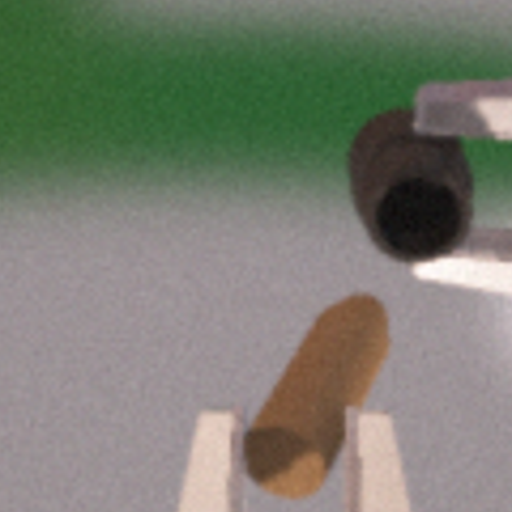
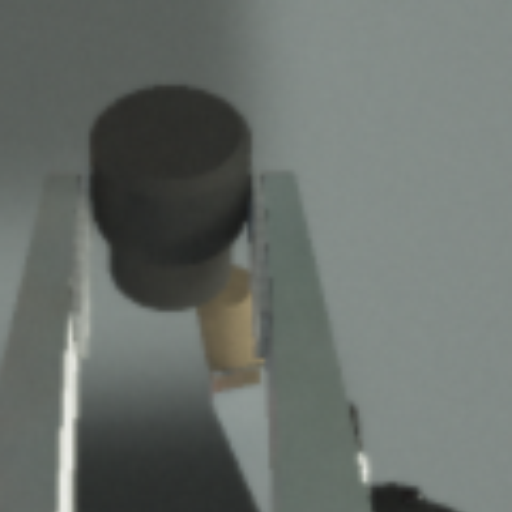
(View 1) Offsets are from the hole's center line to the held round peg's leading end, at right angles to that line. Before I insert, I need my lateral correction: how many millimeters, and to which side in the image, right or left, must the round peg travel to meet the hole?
9.9 mm, right

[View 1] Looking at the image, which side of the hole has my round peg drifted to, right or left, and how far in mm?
Left, 9.9 mm

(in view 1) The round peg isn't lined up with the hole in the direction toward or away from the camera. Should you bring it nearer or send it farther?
Nearer

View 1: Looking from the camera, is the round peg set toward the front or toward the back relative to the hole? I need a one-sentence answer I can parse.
It is set toward the back.

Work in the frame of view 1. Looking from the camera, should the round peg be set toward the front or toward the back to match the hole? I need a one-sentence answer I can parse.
It should be set toward the front.

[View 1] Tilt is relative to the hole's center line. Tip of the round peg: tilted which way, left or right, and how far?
20° to the right

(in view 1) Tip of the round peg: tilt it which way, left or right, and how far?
20° to the left

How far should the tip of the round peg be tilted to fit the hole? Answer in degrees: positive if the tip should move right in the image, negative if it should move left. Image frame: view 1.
-20°
